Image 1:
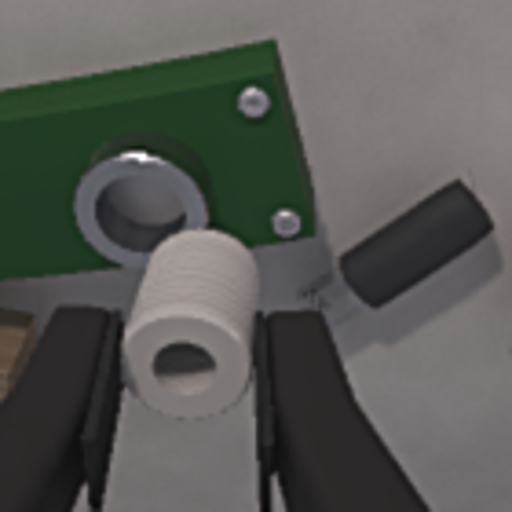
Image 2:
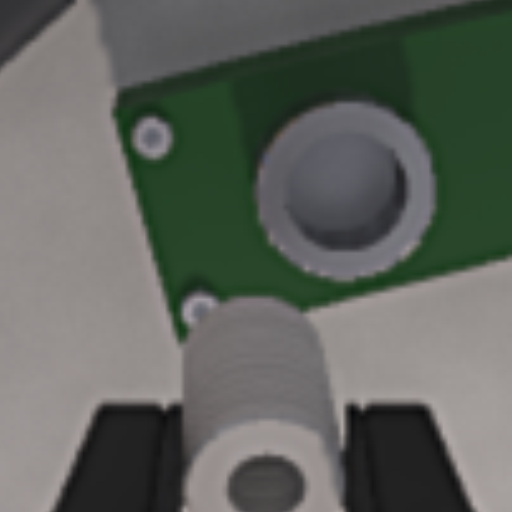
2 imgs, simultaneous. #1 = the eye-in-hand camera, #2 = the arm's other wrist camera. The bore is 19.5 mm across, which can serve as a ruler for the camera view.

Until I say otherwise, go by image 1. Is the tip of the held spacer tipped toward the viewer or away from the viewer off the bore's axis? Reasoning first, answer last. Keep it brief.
Tip at [203, 278]
20 mm back along its center line: [191, 336]
If it were straight, that would be at [190, 350]
The difference has a component of 13.2 px toward the viewer
At about 5.12 px/mm, that's 13.2 / 5.12 = 2.6 mm
Its back end leans asin(2.6 / 20) = 7° that way, so its tip points away from the viewer
So: Away

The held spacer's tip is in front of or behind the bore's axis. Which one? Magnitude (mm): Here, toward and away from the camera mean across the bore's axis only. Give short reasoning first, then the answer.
Image 1: tip at [203, 278], bore at [140, 215]
Image 2: tip at [252, 360], bore at [347, 192]
Let g be the gap along the axis, d the offset away from image 1's camera, and s the offset to the right in image 1
s ≈ 14.1 mm
In image 1 it looks 7.3 mm out along the axis: 0.52 g + 0.85 d - 0.06 s = 7.3
In image 2 it looks 13.3 mm out along the axis: 0.27 g - 0.72 d - 0.64 s = 13.3
Solving: g = 41.1 mm, d = -15.6 mm
So: In front, 15.6 mm
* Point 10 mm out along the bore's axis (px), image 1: [132, 239]
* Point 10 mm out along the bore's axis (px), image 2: [355, 208]
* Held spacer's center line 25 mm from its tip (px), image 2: [263, 467]
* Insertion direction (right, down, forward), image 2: [-0.08, -0.38, 0.92]
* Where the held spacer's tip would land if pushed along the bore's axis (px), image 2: [237, 267]
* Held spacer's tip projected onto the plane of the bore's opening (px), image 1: [222, 169]

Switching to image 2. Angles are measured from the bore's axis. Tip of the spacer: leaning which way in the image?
Right

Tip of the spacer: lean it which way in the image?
Left
